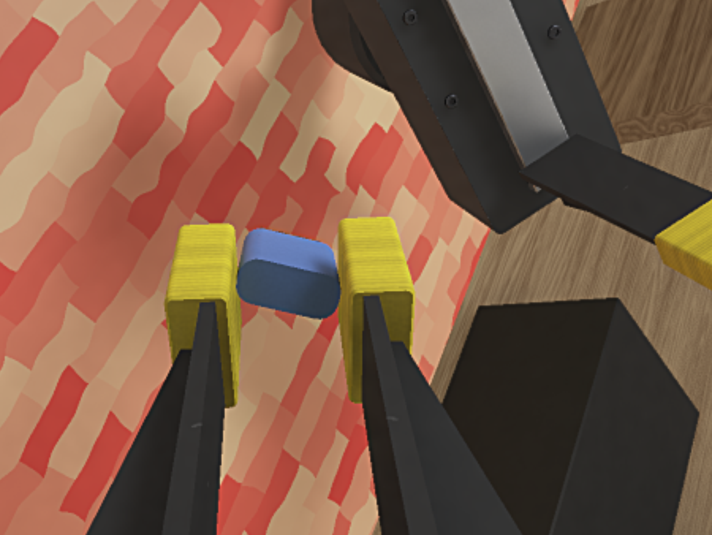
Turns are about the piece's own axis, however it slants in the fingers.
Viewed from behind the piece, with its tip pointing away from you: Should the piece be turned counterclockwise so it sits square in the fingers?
yes
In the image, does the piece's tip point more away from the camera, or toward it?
away
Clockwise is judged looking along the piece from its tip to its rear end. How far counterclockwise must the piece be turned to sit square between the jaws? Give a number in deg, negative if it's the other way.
-16
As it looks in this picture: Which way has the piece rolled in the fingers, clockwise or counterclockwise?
clockwise
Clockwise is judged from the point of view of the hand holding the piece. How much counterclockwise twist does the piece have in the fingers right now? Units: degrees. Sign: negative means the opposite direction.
-16
